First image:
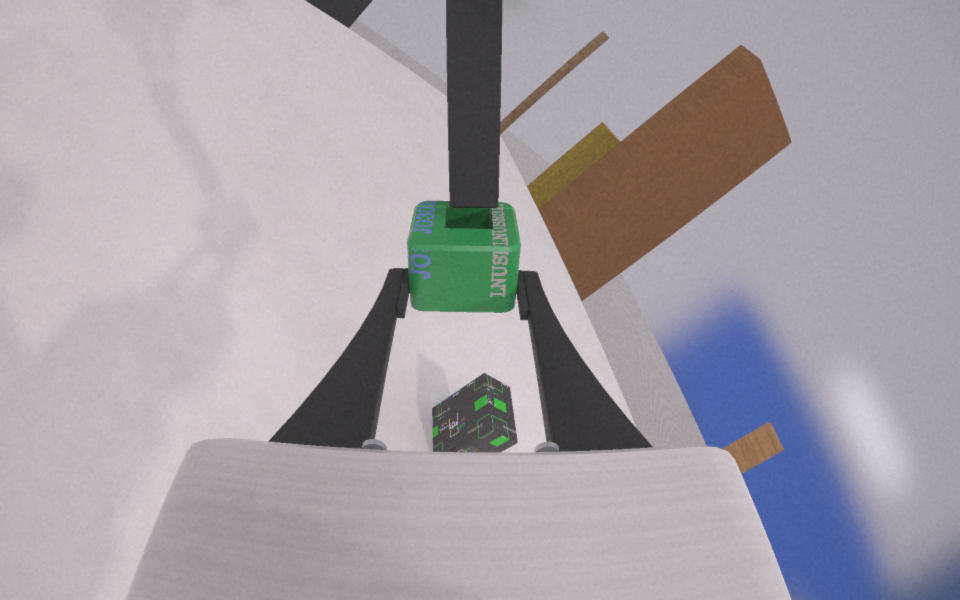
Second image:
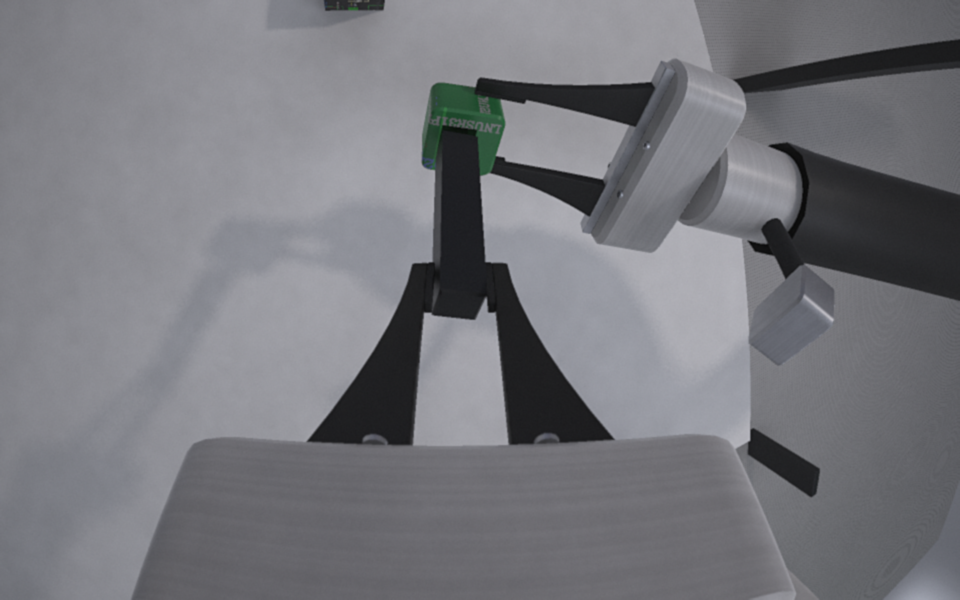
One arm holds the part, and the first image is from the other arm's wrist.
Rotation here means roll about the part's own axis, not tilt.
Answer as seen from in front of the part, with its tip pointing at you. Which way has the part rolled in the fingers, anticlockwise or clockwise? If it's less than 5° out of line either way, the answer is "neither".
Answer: anticlockwise
